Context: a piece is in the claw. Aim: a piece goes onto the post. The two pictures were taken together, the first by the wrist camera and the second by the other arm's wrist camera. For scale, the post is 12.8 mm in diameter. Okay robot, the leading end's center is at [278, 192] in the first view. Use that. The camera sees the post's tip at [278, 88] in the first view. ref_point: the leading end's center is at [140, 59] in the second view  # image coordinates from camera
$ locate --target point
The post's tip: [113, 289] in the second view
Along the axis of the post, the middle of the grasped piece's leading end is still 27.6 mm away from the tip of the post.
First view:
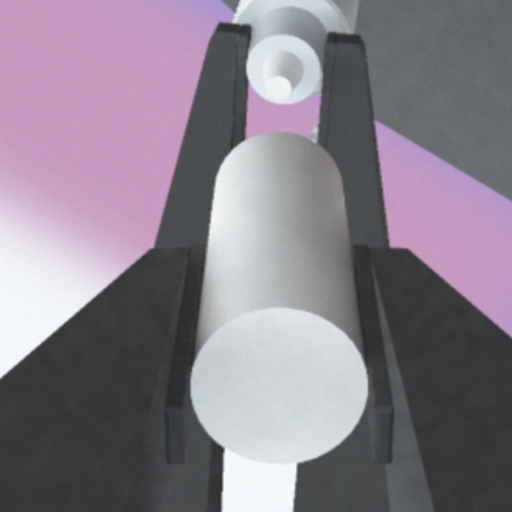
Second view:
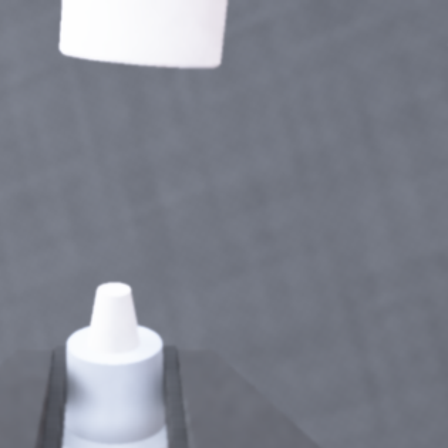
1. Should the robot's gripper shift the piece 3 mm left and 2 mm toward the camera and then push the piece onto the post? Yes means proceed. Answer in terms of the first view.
No. Swing the piece's rear end 4° left and 9° away from the camera, pivoting on its leading end. Then make that move, and slide it straight on.
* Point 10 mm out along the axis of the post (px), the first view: [271, 116]
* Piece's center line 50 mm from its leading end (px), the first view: [279, 363]
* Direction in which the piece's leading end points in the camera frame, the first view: [0.00, -0.42, 0.91]
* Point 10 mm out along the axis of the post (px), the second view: [112, 209]
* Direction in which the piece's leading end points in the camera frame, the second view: [-0.08, 0.94, 0.32]
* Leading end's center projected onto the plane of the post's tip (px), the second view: [140, 298]
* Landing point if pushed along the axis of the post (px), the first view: [297, 106]
